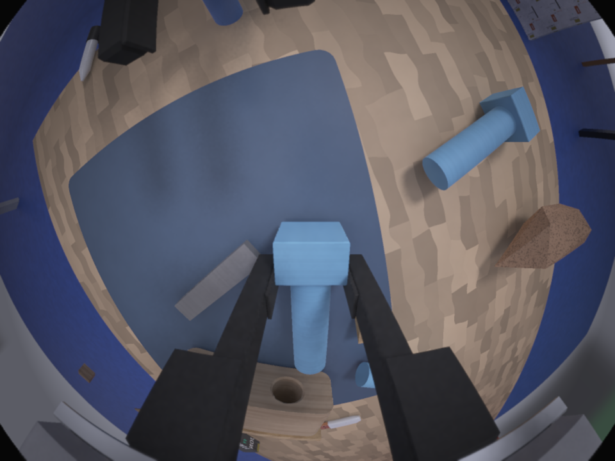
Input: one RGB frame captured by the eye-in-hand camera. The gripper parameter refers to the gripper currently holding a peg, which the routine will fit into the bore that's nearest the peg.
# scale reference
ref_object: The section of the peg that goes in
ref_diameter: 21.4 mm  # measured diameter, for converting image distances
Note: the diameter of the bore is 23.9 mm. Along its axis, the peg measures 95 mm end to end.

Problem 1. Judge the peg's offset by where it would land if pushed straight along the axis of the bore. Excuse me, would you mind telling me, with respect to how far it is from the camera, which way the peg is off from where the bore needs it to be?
Too far from the camera
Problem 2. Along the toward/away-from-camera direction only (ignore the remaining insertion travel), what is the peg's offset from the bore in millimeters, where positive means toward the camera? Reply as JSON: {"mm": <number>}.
{"mm": -6}
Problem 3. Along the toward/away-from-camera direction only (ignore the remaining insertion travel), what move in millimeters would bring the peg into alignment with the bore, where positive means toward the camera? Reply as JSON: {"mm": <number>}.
{"mm": 6}
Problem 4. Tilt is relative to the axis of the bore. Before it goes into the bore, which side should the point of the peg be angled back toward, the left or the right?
It should be angled back toward the left.
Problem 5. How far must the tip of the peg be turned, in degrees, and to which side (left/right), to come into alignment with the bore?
11 degrees, left
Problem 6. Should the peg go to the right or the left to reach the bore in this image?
The left
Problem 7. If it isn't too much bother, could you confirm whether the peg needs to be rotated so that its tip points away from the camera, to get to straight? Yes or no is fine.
No
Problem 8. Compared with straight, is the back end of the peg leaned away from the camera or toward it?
Toward the camera
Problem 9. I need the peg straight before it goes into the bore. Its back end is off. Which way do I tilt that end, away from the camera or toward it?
Away from the camera.
